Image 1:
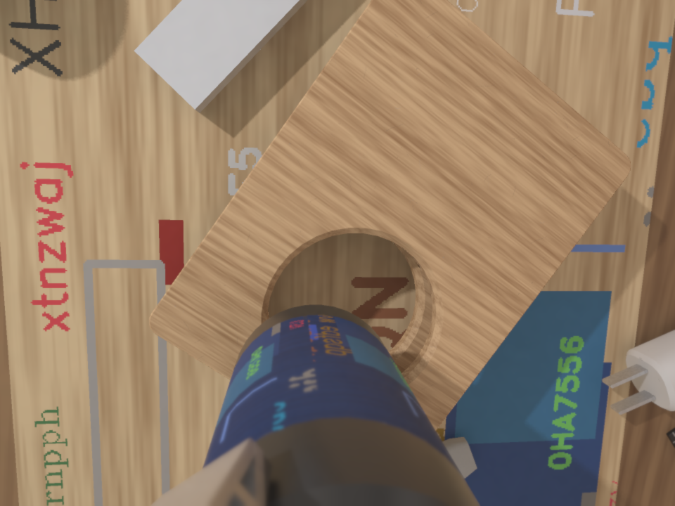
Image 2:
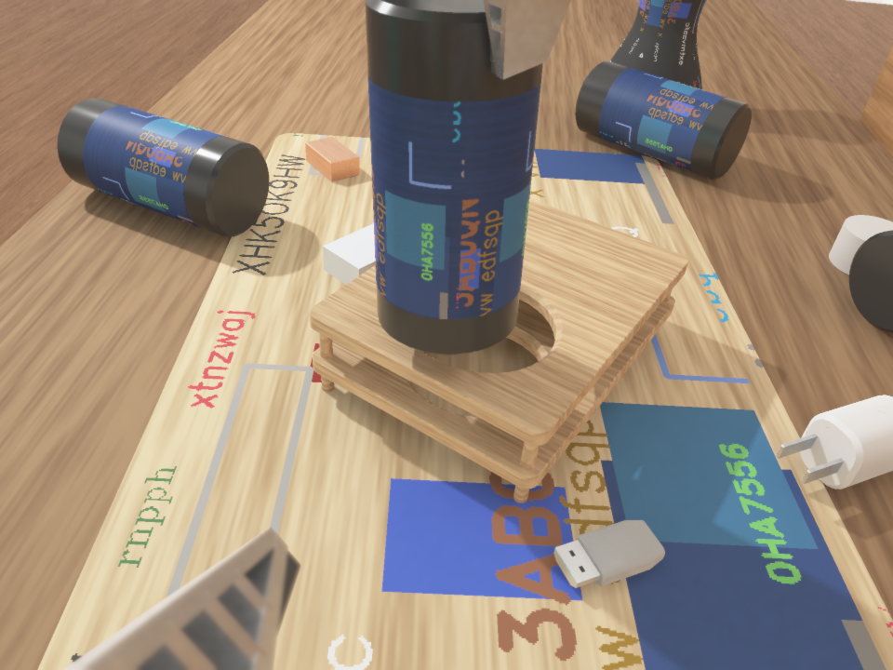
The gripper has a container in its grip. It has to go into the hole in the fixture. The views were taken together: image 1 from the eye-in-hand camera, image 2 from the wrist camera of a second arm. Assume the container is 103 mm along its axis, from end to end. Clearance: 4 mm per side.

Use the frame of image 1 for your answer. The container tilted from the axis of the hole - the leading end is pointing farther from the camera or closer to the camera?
Farther

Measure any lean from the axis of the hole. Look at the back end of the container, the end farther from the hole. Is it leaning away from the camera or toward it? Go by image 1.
Toward it

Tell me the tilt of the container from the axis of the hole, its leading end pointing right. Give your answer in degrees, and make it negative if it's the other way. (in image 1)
1

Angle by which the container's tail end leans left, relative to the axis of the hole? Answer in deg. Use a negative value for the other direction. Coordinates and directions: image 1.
1

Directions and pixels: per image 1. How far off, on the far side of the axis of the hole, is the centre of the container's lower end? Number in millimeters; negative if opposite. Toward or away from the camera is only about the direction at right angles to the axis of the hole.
9.6
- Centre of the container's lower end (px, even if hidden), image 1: [313, 380]
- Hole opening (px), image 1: [354, 319]
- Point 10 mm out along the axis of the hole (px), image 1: [359, 328]
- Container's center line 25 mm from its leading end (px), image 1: [317, 414]
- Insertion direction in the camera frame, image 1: [-0.13, -0.16, 0.98]
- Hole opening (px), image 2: [482, 319]
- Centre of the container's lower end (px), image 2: [447, 316]
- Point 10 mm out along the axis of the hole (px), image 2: [485, 297]
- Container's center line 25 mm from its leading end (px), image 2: [449, 253]
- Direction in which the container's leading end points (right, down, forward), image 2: [-0.02, 0.80, 0.60]
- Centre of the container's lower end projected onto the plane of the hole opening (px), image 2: [444, 343]
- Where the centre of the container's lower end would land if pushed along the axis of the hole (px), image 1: [310, 365]
